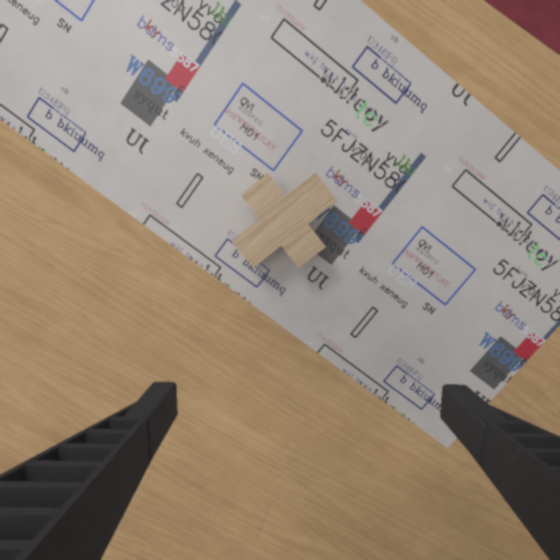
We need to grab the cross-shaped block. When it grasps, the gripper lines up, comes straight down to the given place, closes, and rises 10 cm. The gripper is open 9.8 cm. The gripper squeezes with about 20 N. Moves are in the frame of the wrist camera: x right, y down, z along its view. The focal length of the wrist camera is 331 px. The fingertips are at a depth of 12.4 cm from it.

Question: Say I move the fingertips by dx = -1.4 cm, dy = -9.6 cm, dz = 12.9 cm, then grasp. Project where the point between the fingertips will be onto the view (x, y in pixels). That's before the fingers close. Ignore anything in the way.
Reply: (276, 213)

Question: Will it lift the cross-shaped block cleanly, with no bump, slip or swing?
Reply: Yes.
